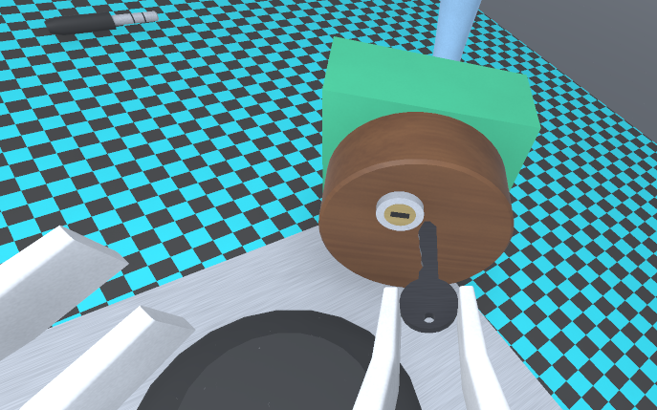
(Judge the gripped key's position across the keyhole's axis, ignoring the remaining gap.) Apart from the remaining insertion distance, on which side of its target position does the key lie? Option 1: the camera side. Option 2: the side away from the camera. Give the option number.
1
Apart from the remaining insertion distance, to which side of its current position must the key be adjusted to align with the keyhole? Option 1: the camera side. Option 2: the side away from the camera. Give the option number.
2
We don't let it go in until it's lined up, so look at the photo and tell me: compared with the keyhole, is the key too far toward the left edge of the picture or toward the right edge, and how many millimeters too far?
Toward the right edge, 11 mm
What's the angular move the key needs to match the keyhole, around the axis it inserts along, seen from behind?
12 degrees clockwise
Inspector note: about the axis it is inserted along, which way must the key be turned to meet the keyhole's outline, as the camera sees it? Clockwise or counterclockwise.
clockwise
